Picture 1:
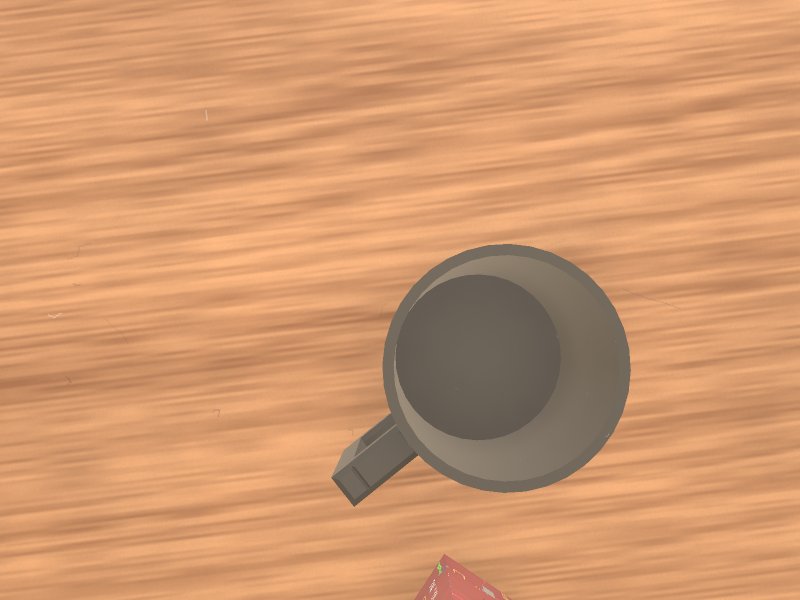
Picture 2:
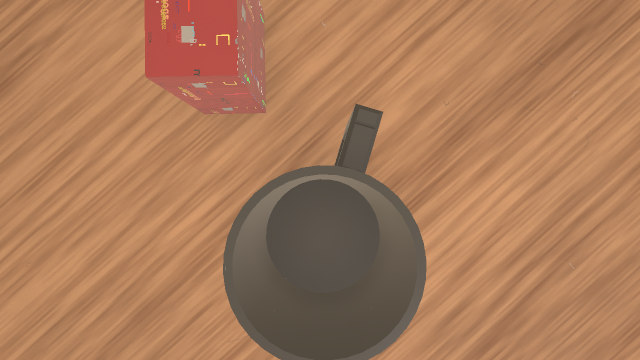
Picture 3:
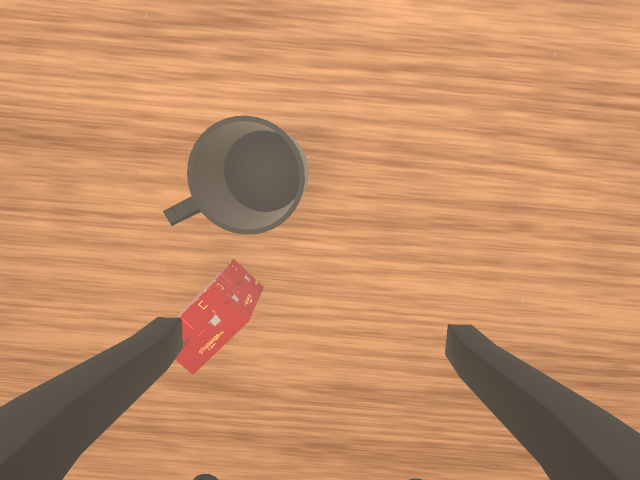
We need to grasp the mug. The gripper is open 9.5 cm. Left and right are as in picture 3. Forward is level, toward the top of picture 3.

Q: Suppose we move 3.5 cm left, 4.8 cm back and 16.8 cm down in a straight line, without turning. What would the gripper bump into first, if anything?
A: The box
